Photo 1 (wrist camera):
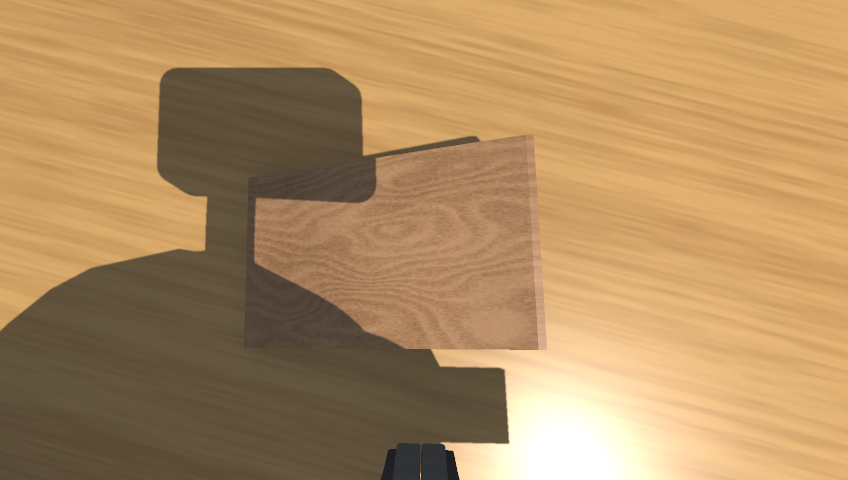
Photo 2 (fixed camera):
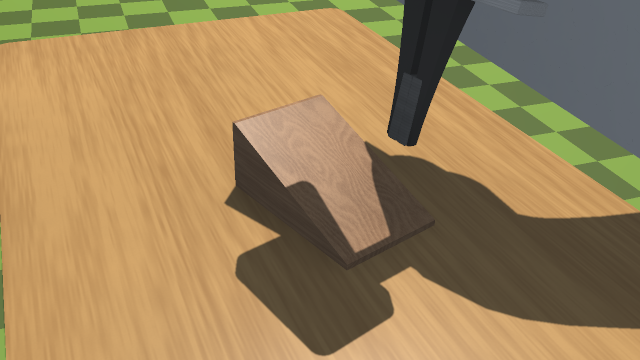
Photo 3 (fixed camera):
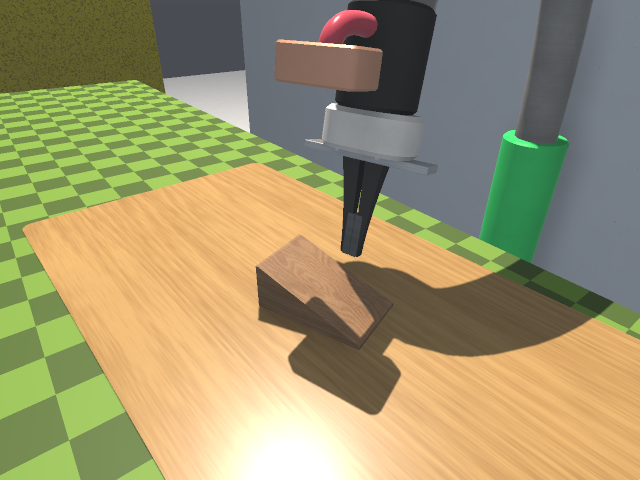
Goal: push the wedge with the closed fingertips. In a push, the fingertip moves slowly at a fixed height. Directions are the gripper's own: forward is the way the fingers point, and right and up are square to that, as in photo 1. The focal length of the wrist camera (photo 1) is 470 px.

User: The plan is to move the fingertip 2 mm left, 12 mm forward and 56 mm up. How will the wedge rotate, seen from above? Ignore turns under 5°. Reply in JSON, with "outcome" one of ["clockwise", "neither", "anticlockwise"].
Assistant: {"outcome": "neither"}

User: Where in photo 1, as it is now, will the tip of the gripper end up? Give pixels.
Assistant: (418, 253)

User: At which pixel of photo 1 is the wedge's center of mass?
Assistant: (418, 252)
